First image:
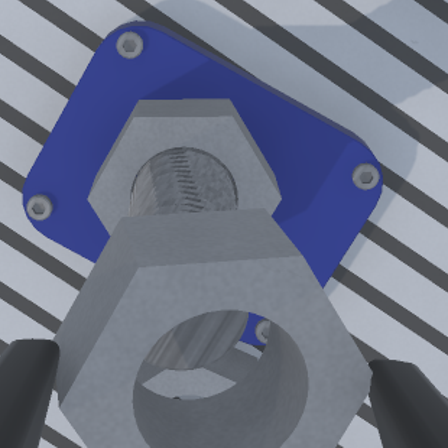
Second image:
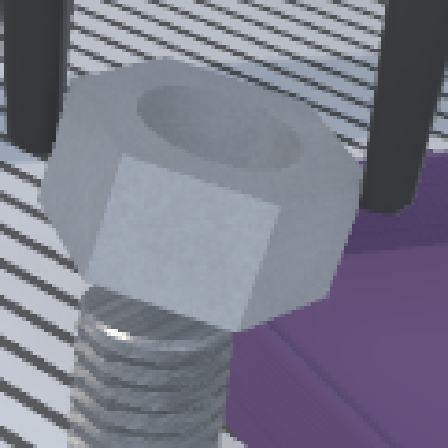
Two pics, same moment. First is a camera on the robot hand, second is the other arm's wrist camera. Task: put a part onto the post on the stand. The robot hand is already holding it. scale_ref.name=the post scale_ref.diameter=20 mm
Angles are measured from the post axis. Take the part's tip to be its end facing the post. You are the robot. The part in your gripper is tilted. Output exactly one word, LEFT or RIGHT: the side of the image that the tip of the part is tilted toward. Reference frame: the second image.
LEFT

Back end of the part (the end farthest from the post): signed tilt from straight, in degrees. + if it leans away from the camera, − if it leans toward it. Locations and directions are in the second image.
-2°

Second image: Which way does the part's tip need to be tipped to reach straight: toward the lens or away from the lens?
Toward the lens, by 2°.

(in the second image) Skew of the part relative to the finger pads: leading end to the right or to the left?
Left

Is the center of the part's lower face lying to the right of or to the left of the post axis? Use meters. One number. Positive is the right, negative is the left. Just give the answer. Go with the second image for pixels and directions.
0.0020

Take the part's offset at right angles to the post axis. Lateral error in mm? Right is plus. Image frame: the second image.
2.0 mm

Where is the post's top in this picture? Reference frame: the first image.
(180, 308)

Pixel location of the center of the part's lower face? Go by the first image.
(193, 328)

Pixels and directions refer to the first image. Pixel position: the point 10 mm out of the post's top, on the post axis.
(178, 340)

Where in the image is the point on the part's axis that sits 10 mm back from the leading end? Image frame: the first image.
(209, 364)

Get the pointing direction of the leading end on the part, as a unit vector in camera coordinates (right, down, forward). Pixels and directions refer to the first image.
[-0.15, -0.22, 0.97]

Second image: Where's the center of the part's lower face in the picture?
(179, 249)

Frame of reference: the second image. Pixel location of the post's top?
(157, 305)

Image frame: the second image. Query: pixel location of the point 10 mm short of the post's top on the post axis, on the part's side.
(165, 231)

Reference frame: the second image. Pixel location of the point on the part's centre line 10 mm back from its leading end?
(203, 178)

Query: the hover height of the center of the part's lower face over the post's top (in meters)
0.0076 m

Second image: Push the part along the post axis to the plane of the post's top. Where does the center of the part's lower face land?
(173, 306)

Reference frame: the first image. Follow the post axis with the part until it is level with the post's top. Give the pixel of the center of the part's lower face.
(193, 304)

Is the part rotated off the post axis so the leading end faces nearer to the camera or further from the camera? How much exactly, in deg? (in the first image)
Nearer, 1°

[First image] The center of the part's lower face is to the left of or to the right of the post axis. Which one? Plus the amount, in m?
Right, 0.0019 m

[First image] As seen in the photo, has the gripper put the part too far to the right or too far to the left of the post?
It has put it too far to the right.
